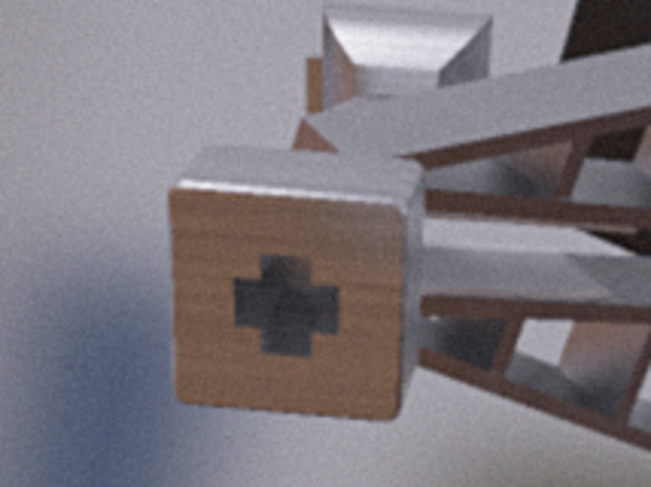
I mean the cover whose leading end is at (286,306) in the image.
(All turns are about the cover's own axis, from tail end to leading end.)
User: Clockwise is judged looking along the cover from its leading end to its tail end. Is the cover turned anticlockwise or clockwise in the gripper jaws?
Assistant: anticlockwise
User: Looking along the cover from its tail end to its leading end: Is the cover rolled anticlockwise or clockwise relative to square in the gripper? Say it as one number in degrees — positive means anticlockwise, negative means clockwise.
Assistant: -15
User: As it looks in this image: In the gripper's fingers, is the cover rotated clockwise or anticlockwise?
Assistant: anticlockwise
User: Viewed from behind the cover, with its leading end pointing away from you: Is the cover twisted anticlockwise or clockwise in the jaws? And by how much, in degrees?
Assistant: 15° clockwise
